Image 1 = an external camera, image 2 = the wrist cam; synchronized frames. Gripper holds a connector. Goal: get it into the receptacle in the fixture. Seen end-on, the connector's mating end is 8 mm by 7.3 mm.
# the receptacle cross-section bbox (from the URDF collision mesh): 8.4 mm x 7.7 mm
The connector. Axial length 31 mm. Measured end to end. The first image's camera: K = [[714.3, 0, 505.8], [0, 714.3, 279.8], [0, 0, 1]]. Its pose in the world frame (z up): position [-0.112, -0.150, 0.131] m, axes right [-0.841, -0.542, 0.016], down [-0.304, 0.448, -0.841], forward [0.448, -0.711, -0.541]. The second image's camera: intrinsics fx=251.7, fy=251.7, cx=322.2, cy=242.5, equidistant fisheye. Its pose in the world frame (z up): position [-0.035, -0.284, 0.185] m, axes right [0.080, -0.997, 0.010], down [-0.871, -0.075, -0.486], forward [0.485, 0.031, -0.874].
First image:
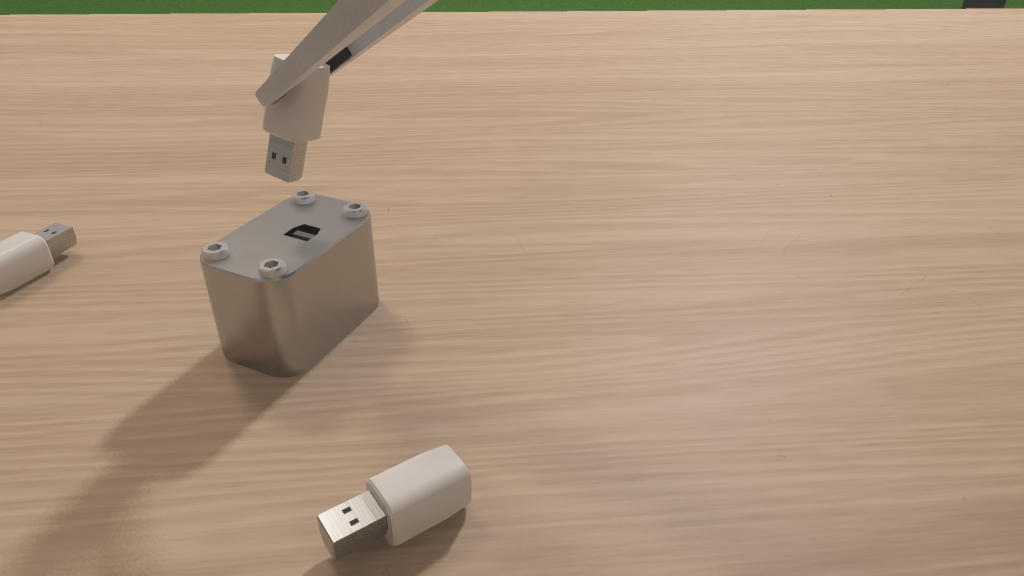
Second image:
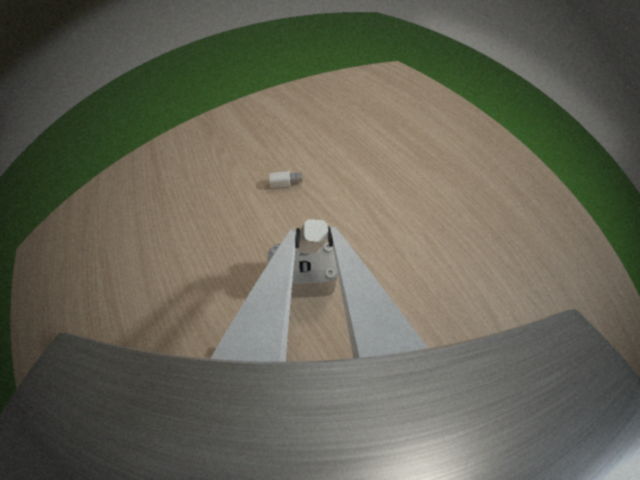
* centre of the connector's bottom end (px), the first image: (285, 175)
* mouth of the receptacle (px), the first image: (303, 232)
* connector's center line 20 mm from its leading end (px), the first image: (295, 104)
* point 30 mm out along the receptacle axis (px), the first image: (287, 130)
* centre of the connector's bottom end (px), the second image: (304, 249)
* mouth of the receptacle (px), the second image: (305, 266)
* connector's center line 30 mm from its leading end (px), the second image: (315, 231)
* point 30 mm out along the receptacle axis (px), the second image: (302, 244)
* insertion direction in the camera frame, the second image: [-0.01, 0.49, 0.87]
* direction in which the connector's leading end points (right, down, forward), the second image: [-0.25, 0.33, 0.91]
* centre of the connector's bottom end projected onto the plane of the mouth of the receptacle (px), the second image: (306, 260)
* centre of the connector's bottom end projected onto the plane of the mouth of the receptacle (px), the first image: (293, 227)

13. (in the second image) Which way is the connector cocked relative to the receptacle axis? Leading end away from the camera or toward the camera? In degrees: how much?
away, 11°

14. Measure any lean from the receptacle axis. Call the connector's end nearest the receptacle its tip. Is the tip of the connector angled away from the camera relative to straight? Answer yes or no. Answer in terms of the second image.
yes

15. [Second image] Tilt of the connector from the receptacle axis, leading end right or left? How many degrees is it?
left, 12°

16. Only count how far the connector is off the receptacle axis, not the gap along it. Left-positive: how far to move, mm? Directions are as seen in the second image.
1.2 mm

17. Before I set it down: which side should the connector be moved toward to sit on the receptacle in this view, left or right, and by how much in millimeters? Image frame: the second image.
Left, 1.2 millimeters

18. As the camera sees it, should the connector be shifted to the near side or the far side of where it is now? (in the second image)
the near side

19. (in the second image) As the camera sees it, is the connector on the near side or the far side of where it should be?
the far side
